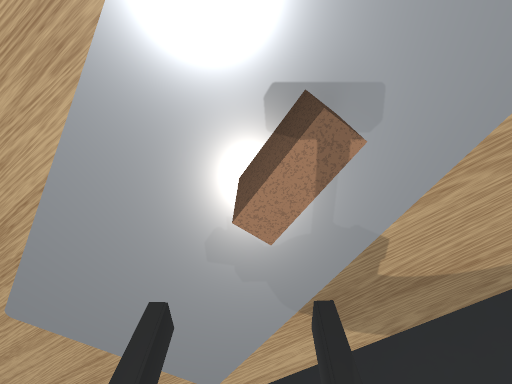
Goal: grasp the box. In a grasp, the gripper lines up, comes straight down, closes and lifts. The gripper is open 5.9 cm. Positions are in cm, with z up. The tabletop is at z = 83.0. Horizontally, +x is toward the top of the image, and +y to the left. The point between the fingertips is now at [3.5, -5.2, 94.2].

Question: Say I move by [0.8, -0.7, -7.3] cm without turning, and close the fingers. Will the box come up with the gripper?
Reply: Yes
